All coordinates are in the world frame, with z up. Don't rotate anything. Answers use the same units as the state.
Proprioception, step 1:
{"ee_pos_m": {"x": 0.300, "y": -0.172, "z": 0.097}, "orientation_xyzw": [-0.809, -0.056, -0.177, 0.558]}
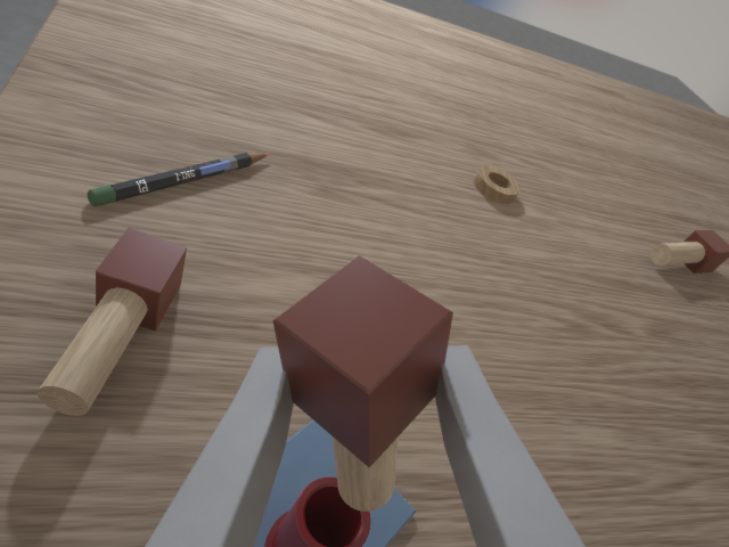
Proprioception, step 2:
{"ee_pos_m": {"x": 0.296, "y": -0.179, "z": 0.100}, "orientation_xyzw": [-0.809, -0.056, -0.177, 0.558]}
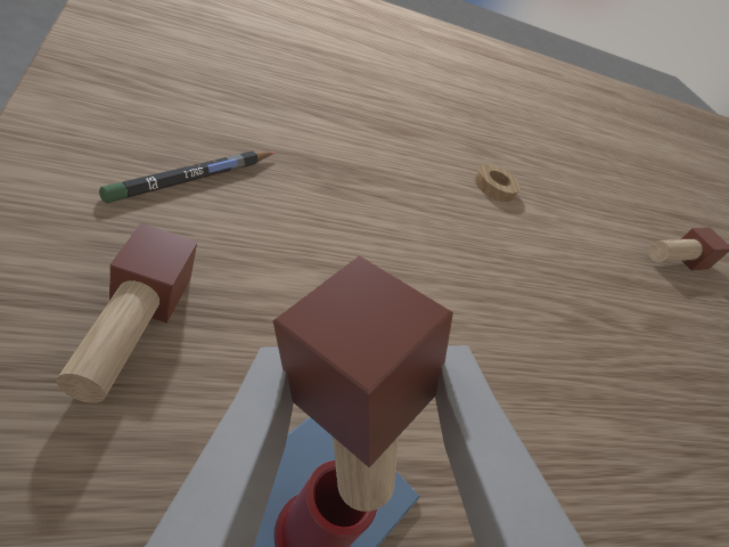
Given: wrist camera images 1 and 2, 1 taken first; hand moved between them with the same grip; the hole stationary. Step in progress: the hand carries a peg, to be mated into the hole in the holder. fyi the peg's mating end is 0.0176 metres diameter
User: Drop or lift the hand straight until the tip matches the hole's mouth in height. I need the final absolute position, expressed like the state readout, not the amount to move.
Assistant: {"x": 0.296, "y": -0.179, "z": 0.088}
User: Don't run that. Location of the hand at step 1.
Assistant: {"x": 0.300, "y": -0.172, "z": 0.097}
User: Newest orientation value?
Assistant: [-0.809, -0.056, -0.177, 0.558]
